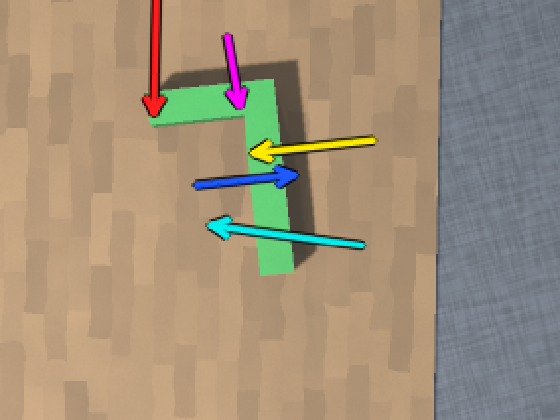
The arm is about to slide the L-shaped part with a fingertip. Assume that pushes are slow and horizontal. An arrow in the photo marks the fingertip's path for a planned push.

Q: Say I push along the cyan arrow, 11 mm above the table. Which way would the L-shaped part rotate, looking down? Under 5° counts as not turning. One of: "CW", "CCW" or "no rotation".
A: CW
